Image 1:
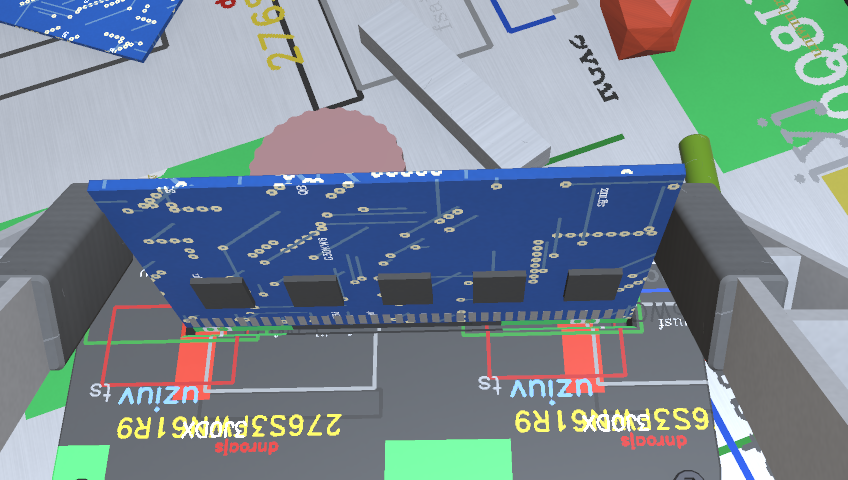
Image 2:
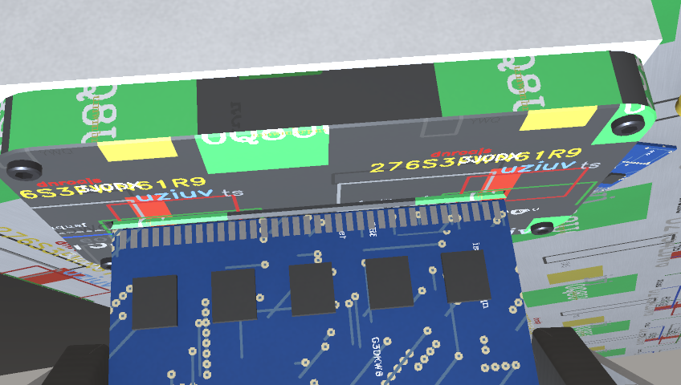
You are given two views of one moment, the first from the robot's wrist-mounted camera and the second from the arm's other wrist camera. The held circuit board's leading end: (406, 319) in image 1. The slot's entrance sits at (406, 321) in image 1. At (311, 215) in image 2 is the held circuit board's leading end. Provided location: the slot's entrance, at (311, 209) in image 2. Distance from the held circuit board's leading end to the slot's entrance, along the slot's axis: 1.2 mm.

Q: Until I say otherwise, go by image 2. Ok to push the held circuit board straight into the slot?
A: Yes. It's lined up and straight, so push it straight in.
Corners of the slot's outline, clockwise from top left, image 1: (188, 318), (628, 308), (630, 324), (186, 333)
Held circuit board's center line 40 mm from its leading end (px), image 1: (385, 197)
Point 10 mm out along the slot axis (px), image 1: (402, 296)
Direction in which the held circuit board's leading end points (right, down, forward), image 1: [0.05, 0.47, 0.88]
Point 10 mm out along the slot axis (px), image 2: (315, 260)
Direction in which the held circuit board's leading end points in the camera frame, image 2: [-0.09, -0.92, 0.37]
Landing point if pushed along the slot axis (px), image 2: (310, 209)
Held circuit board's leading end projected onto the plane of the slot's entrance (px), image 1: (407, 321)
